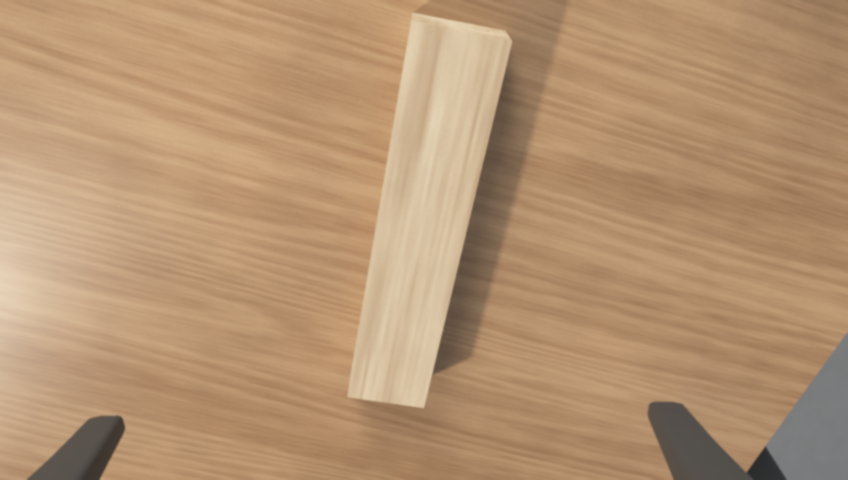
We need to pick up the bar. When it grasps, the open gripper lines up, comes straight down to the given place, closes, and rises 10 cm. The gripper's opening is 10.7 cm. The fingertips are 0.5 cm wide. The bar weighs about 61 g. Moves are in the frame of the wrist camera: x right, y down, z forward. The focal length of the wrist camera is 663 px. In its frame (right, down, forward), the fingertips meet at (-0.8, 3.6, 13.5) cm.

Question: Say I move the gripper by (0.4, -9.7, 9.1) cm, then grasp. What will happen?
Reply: It's held firmly, and lifts cleanly.

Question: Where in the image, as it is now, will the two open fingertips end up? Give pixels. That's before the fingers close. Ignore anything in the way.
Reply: (257, 65) and (570, 56)

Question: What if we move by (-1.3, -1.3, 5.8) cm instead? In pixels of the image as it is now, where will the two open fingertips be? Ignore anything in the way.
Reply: (170, 322) and (537, 313)

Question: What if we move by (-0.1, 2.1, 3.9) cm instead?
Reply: (188, 463) and (595, 453)
